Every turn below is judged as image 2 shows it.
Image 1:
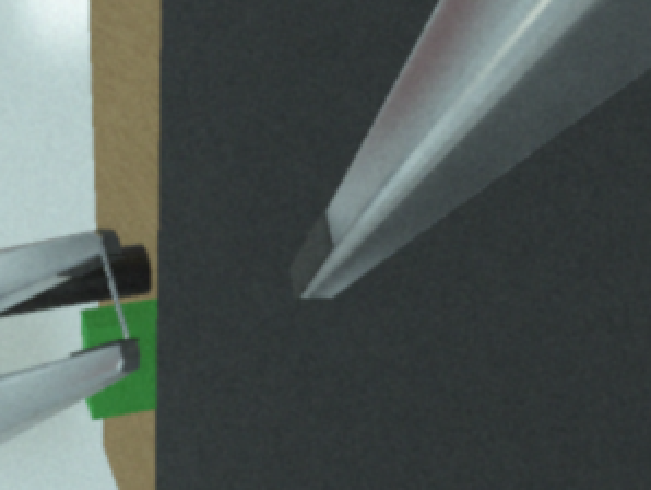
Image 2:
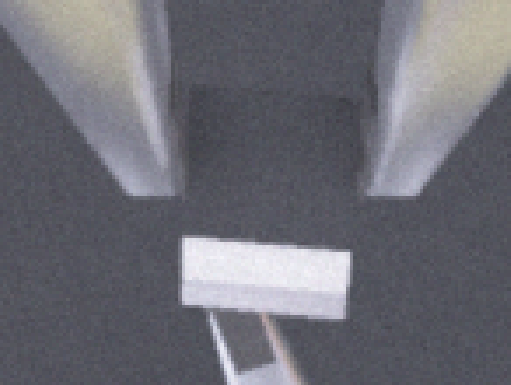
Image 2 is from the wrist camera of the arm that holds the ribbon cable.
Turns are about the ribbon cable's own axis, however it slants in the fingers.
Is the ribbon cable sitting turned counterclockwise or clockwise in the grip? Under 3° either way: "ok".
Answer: clockwise
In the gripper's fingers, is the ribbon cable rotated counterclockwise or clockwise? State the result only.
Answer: clockwise
